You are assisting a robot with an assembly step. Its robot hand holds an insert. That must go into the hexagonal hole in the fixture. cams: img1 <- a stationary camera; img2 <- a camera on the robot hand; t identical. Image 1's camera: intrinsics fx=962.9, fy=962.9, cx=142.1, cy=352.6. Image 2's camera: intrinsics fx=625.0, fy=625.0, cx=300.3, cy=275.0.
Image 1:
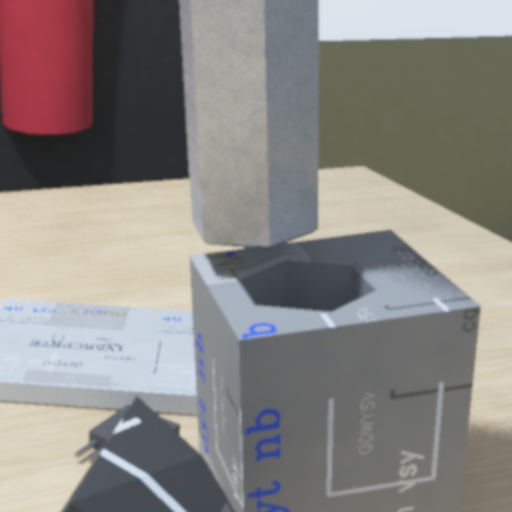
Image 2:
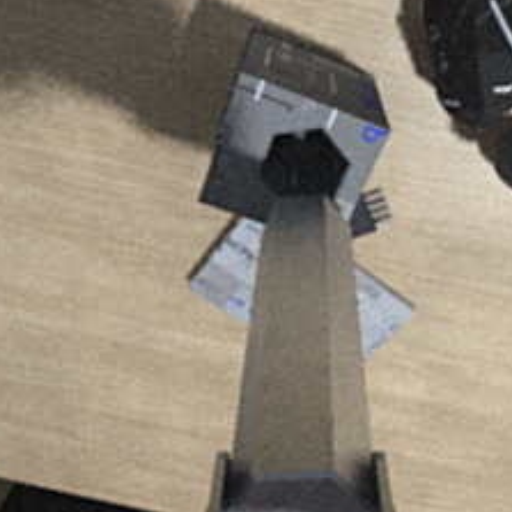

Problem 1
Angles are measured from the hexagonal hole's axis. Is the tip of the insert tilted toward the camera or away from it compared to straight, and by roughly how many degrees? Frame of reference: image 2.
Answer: Toward the camera, 2°

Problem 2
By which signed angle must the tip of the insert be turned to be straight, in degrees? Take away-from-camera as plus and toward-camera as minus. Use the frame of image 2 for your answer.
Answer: +2°

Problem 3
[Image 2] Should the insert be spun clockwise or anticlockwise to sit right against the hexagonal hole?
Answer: anticlockwise

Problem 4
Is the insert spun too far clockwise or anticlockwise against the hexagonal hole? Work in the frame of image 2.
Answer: clockwise

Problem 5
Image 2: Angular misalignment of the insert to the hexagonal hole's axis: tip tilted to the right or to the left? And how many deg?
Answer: 0°

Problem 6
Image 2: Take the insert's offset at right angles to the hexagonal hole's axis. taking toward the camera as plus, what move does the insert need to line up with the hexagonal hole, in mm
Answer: +21.0 mm

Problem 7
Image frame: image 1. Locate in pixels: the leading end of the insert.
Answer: (253, 229)

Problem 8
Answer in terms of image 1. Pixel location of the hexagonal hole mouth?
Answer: (306, 281)

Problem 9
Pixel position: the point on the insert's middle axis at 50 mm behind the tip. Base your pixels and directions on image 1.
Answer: (248, 37)

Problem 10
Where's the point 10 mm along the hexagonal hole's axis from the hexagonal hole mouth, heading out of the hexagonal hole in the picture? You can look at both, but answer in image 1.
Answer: (306, 245)

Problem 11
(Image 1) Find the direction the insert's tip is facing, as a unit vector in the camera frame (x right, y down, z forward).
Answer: [0.08, 0.90, 0.43]

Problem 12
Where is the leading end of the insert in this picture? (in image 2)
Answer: (305, 228)

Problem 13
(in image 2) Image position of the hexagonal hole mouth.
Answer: (303, 170)

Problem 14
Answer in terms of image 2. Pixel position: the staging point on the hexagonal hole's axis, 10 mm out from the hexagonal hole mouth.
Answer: (303, 181)

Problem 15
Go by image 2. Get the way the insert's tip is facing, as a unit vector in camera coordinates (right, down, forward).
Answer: [0.02, -0.57, 0.82]

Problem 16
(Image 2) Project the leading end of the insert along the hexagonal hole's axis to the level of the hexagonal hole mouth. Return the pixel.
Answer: (305, 218)

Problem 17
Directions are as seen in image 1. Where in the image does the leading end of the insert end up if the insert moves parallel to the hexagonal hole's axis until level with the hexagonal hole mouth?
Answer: (254, 259)
